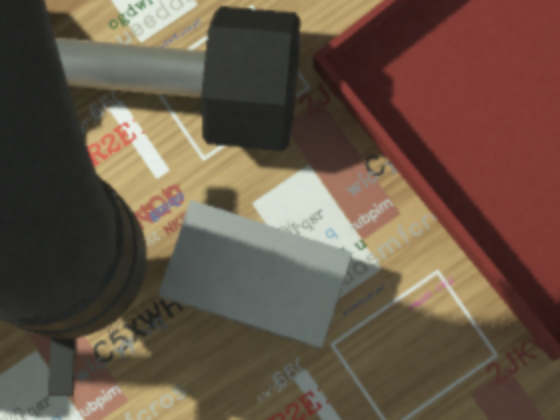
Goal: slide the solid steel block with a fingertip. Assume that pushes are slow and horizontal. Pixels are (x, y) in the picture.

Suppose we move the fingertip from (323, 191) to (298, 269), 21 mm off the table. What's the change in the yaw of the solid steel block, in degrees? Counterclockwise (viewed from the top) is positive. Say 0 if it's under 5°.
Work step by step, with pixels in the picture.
In the picture, it goes mostly down.
The center of mass is at (256, 275).
The push's line passes right of the center of mass.
Pushing down, right of the center of mass, turns it clockwise.
Answer: -25
